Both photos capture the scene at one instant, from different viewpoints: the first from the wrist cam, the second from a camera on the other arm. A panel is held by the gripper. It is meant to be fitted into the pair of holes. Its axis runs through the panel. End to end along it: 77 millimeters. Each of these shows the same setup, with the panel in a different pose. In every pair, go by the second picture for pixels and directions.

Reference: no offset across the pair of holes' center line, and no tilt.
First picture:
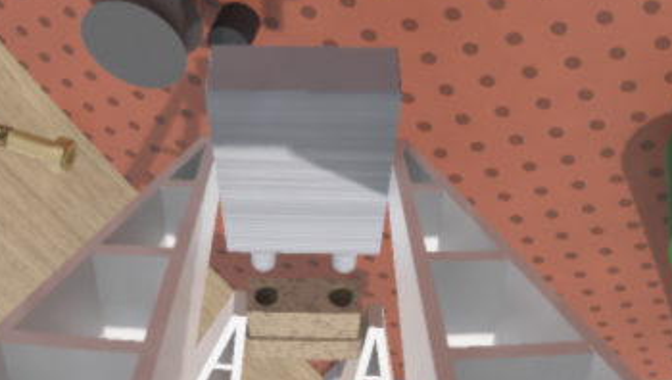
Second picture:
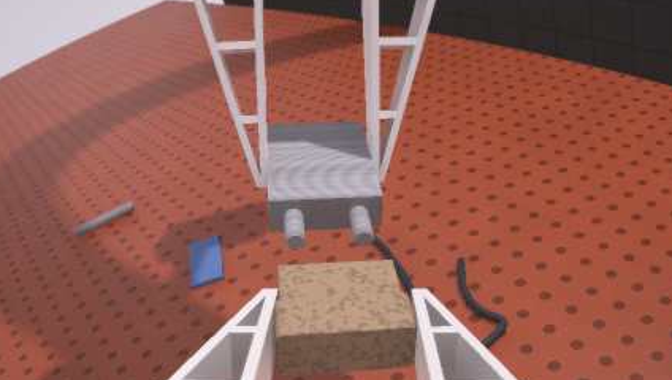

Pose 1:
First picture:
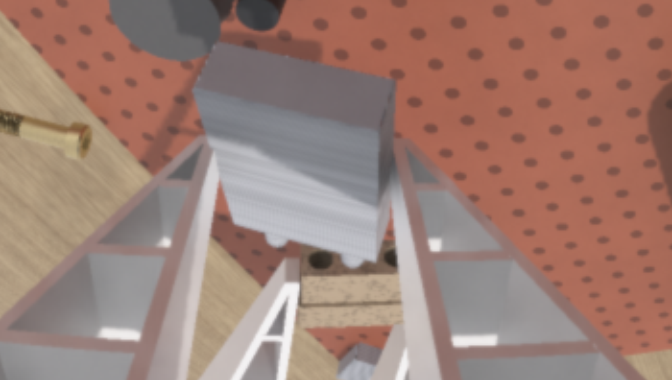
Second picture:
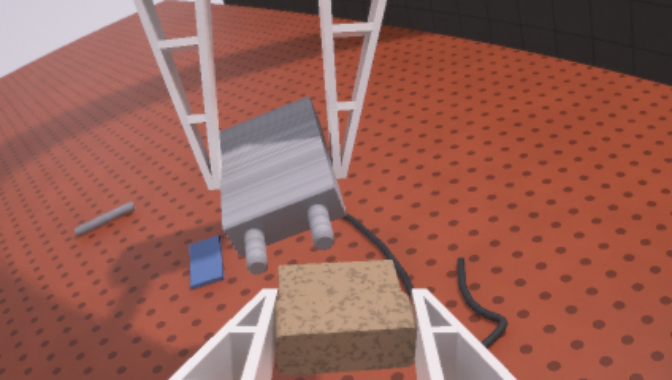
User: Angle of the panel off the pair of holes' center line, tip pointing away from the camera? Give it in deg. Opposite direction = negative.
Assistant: +7

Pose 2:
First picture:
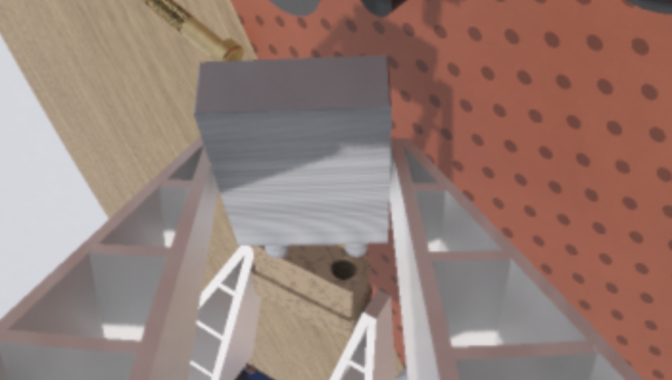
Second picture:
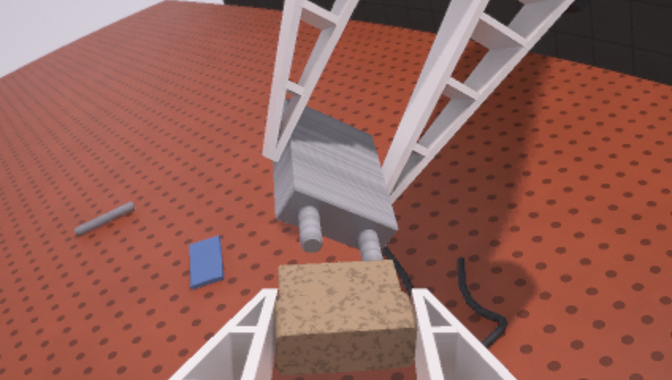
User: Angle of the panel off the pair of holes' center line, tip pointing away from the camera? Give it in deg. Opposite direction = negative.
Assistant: +6

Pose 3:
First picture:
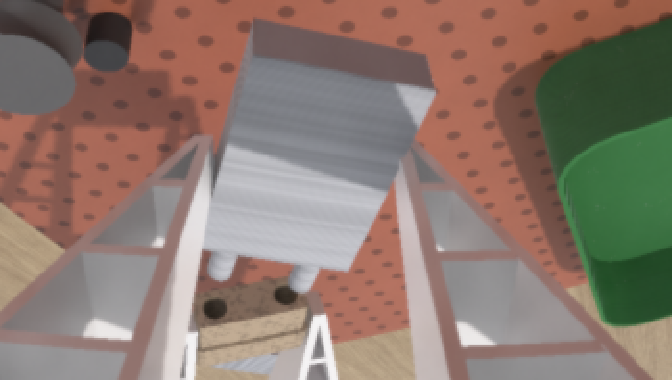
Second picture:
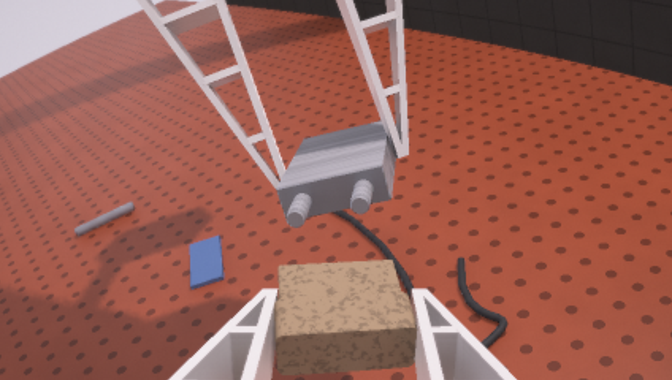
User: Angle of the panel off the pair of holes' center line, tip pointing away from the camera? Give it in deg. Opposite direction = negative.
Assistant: -10

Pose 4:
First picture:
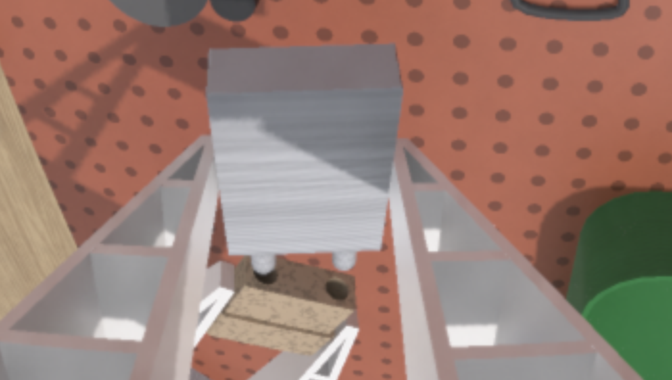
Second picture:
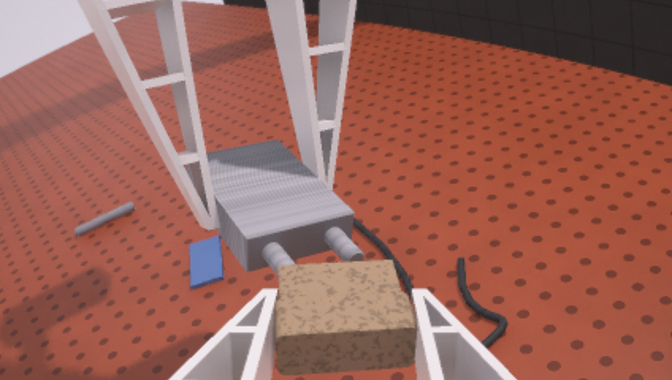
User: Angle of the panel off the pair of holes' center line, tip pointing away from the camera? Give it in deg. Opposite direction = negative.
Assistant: +4
